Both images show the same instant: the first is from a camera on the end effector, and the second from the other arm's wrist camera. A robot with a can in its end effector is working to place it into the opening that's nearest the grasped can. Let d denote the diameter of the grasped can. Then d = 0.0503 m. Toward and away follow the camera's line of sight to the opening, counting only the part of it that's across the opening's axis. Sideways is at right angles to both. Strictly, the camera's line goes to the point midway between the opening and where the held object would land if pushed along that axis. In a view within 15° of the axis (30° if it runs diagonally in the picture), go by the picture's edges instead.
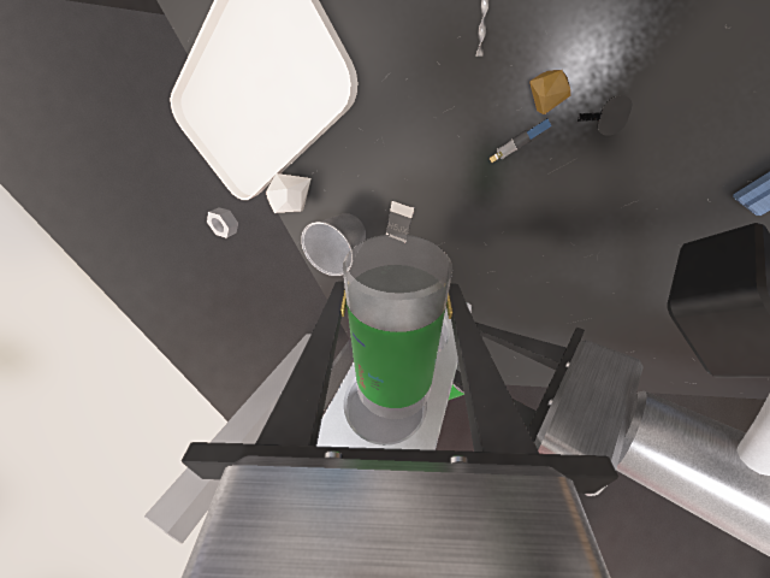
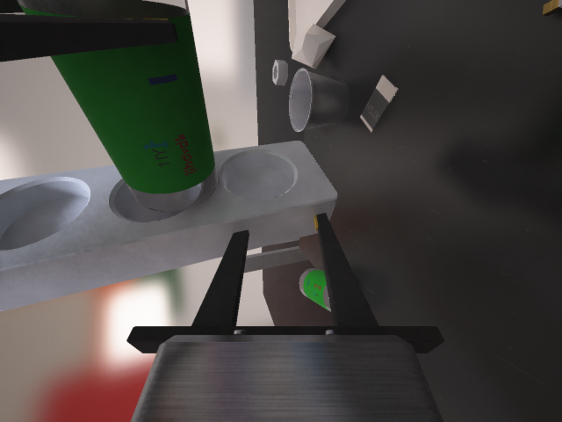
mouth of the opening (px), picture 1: [385, 400]
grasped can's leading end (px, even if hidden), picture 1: [393, 384]
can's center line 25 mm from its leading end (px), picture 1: [394, 363]
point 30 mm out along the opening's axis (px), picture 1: [385, 377]
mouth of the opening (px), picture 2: [158, 188]
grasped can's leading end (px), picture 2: [178, 184]
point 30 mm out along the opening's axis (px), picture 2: [136, 147]
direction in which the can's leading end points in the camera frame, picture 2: [-0.09, 0.66, 0.74]
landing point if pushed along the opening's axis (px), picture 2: [178, 186]
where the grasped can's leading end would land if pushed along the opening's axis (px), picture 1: [393, 385]
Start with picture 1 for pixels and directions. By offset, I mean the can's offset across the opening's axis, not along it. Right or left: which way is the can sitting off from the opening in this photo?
right
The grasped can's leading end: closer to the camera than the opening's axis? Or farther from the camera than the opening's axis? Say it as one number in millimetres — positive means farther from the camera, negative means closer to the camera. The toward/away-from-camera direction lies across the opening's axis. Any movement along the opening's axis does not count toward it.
10.9
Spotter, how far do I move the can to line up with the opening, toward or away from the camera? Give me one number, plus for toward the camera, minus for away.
+10.9 mm
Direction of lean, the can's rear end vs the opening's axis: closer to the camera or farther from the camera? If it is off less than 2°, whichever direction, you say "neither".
farther
